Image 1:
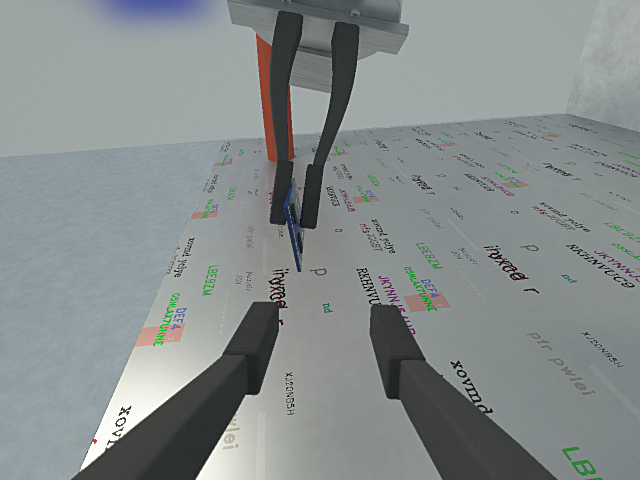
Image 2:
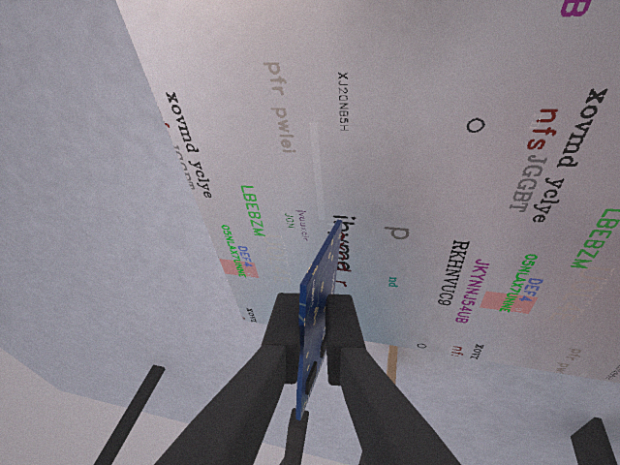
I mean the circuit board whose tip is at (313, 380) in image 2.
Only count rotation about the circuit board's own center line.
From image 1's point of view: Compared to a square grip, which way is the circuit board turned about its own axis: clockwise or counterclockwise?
counterclockwise
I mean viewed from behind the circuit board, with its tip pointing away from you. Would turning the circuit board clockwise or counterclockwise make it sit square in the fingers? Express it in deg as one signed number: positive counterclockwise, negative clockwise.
19
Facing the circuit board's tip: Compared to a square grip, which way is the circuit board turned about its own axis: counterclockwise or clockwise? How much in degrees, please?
counterclockwise, 19°
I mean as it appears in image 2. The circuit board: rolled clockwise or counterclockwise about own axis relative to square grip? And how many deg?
clockwise, 19°
